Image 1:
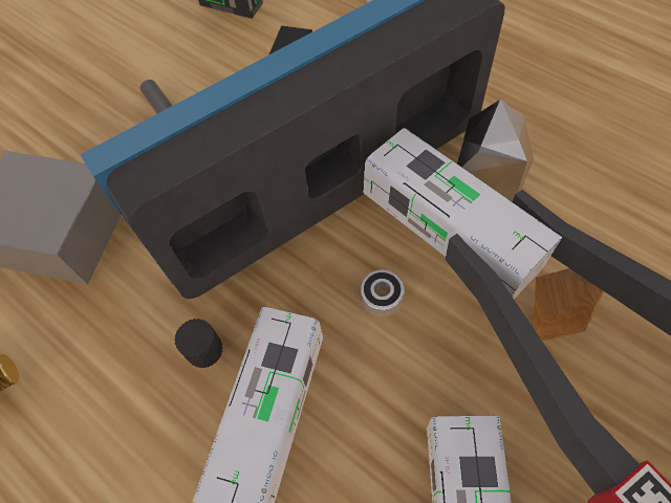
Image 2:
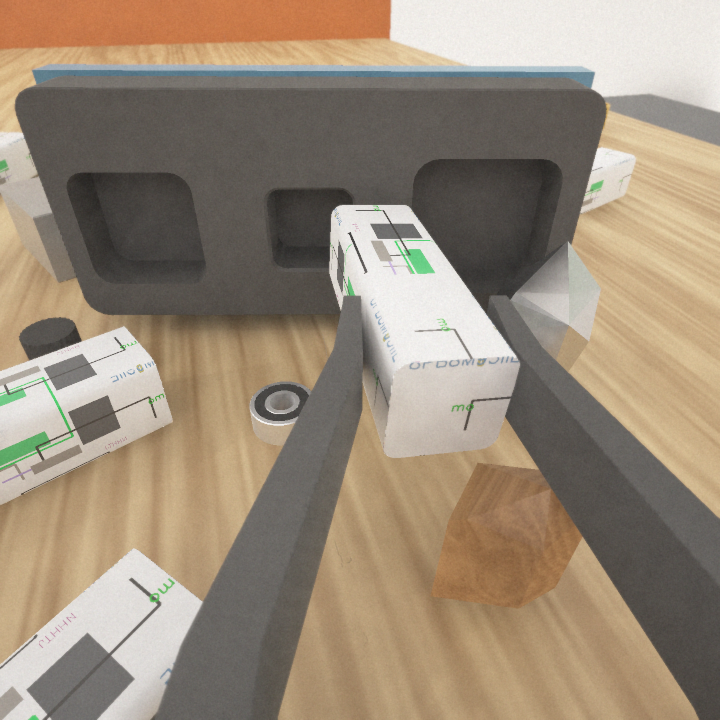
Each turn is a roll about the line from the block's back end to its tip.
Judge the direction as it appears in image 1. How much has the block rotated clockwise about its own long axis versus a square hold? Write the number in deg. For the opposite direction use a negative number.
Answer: 3.5
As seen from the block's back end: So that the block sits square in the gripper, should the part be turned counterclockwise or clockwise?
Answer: counterclockwise
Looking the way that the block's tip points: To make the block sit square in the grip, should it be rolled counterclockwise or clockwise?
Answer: counterclockwise
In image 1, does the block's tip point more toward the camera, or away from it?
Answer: away
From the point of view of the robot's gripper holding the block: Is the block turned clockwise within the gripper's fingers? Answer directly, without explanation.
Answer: yes
